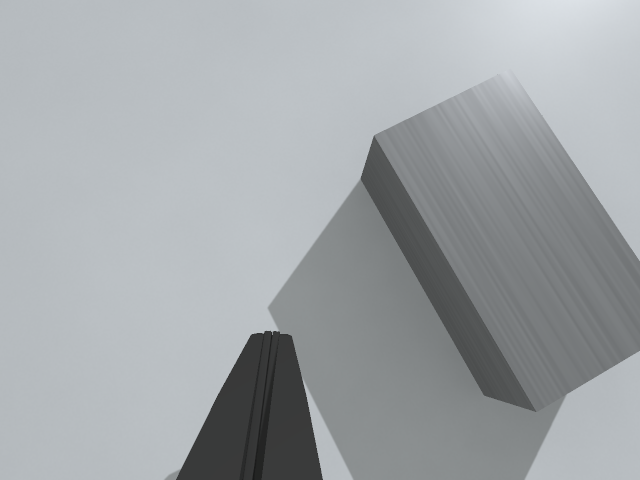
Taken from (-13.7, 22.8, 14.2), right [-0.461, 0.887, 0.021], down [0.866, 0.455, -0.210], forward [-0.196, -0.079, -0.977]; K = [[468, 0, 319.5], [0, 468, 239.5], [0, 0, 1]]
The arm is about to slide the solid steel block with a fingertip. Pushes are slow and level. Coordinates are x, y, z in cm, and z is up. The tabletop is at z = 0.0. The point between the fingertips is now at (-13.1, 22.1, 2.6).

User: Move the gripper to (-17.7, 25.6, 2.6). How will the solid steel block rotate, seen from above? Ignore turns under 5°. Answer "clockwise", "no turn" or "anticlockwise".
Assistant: no turn
